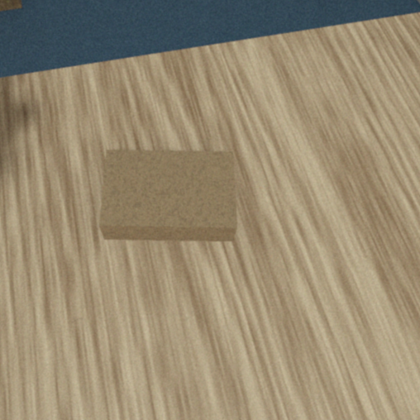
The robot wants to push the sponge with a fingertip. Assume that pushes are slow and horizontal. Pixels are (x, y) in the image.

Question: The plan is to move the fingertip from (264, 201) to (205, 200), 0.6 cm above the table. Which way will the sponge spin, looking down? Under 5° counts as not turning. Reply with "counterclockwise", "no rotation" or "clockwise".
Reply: no rotation
